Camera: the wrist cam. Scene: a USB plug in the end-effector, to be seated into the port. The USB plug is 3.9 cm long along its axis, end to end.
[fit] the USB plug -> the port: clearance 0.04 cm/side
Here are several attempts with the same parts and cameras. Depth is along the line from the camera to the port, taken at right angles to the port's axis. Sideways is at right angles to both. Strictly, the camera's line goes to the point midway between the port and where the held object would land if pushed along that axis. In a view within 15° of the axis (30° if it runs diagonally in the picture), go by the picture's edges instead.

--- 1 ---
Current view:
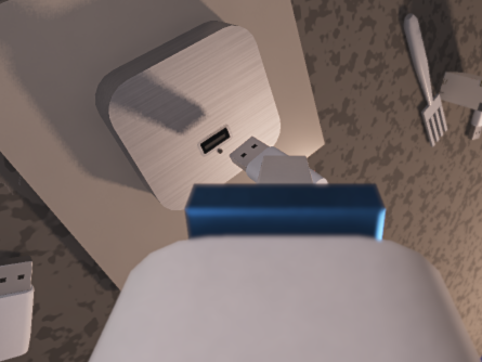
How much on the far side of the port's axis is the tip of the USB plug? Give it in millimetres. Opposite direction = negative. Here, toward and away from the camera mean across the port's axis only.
5.2

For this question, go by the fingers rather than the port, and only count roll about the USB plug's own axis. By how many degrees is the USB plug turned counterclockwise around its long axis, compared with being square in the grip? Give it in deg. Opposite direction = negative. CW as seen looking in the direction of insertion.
24

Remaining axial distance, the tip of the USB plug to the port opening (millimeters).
10.2 mm

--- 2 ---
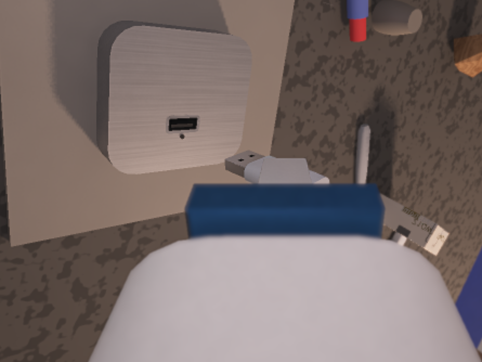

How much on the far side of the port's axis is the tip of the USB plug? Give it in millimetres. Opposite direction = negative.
9.7

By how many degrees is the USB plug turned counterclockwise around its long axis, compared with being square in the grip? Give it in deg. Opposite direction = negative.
-2

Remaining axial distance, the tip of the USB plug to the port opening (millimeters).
29.2 mm

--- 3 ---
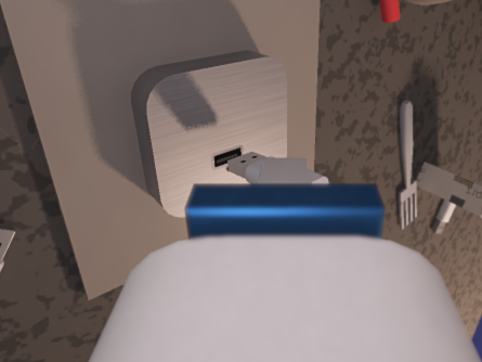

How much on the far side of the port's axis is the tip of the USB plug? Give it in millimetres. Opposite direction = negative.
-1.8

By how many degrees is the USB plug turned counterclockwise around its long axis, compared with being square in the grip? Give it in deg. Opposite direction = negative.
0

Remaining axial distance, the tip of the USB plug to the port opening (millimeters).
9.6 mm

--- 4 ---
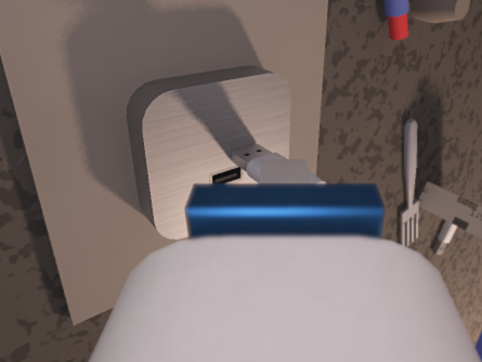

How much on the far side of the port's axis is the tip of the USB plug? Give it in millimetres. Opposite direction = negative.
0.5

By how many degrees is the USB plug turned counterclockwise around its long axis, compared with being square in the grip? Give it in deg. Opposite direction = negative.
0

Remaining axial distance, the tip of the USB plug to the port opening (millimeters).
0.4 mm

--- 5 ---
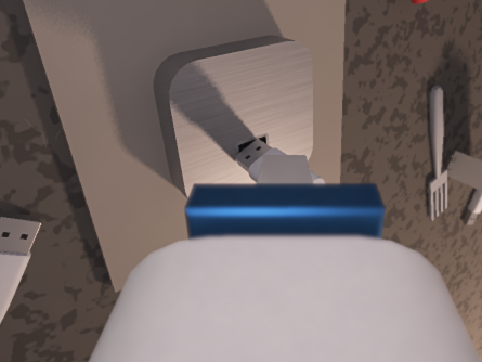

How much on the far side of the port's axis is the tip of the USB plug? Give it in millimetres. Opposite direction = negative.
-1.2

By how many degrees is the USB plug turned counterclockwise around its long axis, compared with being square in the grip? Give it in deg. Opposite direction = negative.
26

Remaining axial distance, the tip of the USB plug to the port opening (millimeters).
1.0 mm

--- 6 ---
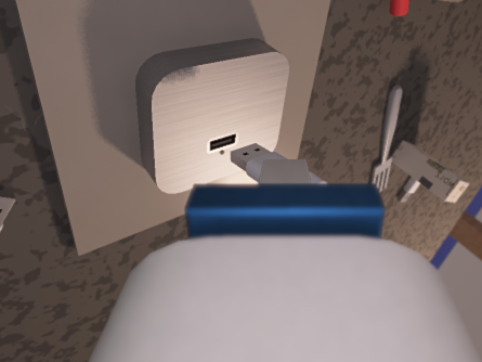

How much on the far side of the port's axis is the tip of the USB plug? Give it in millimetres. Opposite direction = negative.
-6.9

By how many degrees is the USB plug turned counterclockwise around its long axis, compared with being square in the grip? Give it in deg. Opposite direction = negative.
0

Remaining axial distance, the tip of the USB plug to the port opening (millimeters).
17.1 mm

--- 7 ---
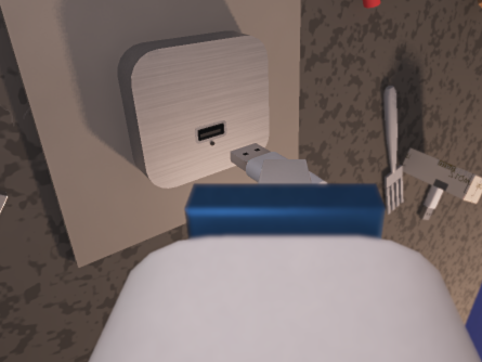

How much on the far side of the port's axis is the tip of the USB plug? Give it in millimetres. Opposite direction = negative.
0.0

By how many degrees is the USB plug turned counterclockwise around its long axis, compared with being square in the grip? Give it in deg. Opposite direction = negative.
0

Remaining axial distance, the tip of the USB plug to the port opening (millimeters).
24.2 mm

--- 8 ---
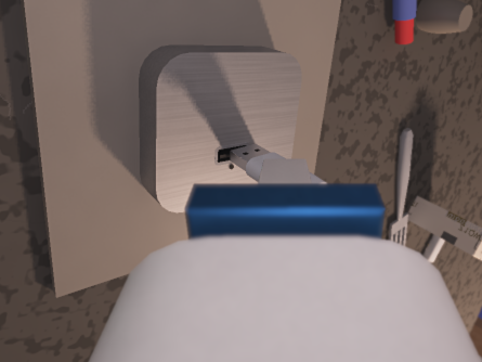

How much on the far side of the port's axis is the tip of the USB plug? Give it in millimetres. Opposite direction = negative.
3.9

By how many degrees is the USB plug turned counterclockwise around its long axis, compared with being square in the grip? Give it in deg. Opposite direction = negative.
-3

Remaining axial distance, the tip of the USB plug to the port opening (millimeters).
0.2 mm
